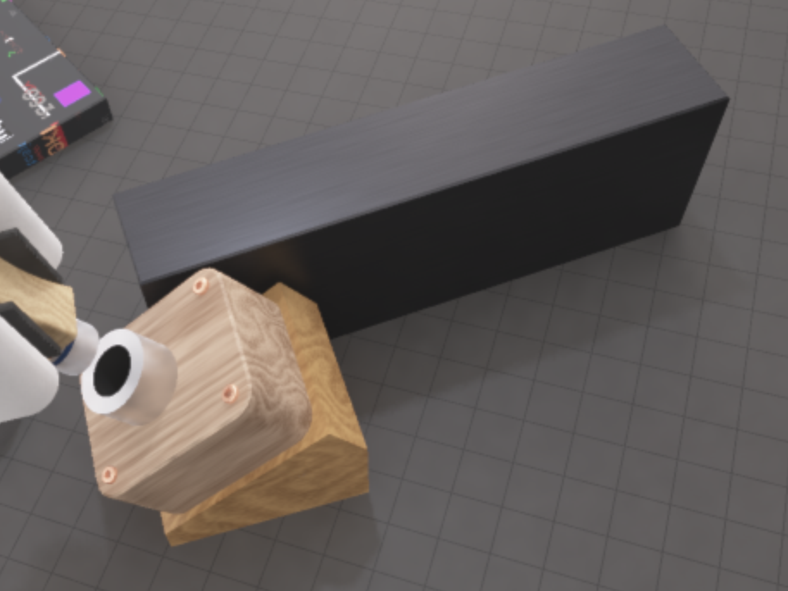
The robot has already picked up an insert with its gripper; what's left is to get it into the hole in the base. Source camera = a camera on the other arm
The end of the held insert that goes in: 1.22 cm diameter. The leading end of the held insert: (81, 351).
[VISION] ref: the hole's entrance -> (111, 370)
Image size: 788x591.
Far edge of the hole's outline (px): (95, 364)
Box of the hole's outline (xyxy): [92, 344, 131, 397]
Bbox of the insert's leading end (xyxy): [65, 326, 98, 375]
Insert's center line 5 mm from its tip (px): (64, 343)
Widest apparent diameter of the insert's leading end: 52 px
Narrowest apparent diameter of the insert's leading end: 29 px
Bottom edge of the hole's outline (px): (101, 396)
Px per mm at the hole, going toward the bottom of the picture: 4.4
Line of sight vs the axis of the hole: 51°
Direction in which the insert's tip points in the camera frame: [0.65, 0.33, 0.68]
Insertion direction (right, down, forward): [0.62, 0.30, 0.72]
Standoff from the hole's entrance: 8.7 mm
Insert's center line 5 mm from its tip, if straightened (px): (64, 344)
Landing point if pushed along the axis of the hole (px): (110, 362)
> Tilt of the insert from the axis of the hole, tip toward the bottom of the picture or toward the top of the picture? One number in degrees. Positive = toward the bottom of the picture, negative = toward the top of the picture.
1
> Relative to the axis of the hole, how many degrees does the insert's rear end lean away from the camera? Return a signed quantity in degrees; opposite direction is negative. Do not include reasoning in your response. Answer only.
3
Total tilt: 4°
